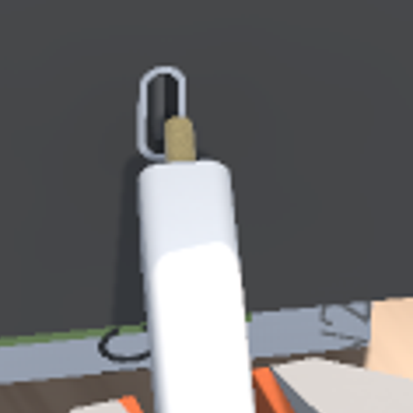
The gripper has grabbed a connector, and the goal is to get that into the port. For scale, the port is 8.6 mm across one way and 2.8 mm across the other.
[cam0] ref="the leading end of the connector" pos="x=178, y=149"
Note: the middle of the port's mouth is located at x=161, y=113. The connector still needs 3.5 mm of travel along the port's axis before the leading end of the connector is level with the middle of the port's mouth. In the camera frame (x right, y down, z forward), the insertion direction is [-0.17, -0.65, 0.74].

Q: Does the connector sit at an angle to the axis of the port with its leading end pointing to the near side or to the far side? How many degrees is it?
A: 6 degrees to the near side
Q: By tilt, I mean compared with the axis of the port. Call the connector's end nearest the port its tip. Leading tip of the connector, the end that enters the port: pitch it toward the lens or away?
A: Away
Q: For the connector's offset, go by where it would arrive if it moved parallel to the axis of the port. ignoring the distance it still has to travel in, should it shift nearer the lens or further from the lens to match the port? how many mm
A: nearer the lens, 1.6 mm
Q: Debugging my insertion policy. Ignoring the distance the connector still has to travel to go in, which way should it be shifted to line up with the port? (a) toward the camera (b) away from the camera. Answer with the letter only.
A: a
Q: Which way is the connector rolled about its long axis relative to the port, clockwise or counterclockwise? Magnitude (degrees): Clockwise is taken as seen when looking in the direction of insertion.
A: 3 degrees counterclockwise
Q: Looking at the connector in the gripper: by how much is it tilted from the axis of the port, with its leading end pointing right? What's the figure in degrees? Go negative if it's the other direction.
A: 8
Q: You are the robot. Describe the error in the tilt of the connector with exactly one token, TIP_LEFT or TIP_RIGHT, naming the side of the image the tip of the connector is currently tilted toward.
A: TIP_RIGHT
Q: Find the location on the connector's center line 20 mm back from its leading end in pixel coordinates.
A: x=195, y=316
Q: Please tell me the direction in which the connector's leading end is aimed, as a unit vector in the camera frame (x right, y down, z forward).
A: [-0.06, -0.76, 0.65]
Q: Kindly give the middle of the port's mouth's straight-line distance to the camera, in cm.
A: 43.6 cm
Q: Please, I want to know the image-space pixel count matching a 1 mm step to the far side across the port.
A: 9.2
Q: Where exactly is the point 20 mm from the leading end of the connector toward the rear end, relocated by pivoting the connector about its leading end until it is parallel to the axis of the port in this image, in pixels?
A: x=222, y=289
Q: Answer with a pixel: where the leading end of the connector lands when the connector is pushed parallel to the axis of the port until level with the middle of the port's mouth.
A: x=171, y=125
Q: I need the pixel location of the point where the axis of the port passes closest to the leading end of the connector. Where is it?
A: x=169, y=137
